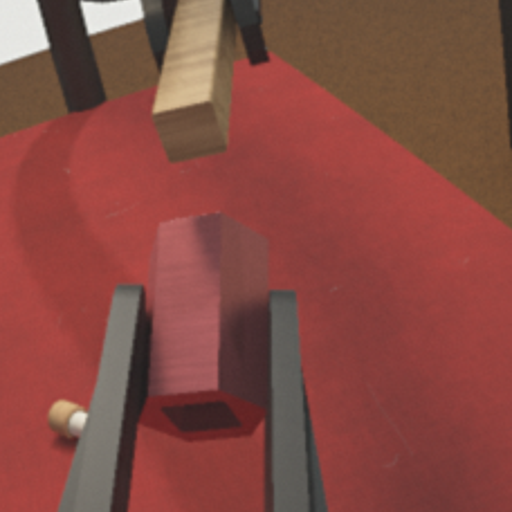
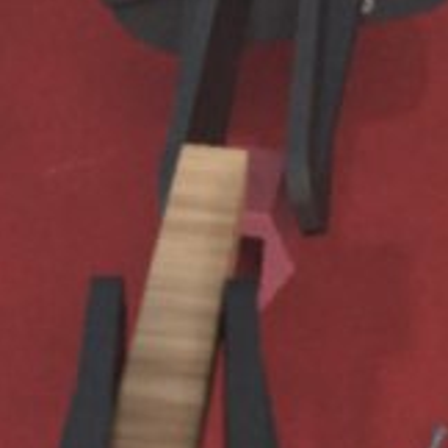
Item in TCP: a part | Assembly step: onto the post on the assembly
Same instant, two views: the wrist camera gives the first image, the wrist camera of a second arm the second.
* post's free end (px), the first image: x=189, y=133
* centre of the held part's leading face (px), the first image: x=207, y=246
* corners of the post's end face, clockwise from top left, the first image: x=150, y=114, x=210, y=100, x=228, y=151, x=169, y=164
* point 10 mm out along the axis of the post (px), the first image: x=184, y=169
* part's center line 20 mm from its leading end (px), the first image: x=204, y=355
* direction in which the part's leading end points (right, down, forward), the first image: [0.01, -0.86, 0.52]
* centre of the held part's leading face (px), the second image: x=231, y=262
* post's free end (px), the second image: x=214, y=174
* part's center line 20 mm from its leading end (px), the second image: x=249, y=214
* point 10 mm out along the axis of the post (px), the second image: x=222, y=135
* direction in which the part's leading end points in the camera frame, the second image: [-0.17, 0.45, -0.88]
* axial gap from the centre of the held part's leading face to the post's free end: 4 mm
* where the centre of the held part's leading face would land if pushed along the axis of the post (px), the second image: x=229, y=277
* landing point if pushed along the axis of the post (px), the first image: x=209, y=233

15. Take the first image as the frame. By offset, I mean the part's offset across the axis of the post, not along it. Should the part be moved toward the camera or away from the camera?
toward the camera

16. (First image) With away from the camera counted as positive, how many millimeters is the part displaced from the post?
19 mm

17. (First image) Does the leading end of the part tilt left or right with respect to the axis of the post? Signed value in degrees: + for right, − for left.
-3.3

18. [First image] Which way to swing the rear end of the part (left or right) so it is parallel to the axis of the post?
left

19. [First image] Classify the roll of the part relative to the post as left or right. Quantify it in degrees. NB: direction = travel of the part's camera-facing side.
0.4 deg left

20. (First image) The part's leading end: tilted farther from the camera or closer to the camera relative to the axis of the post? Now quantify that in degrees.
15.9 deg closer

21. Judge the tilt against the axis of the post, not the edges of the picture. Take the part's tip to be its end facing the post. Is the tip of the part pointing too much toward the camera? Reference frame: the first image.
Yes

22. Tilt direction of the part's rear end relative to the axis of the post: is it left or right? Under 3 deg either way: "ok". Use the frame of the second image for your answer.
right
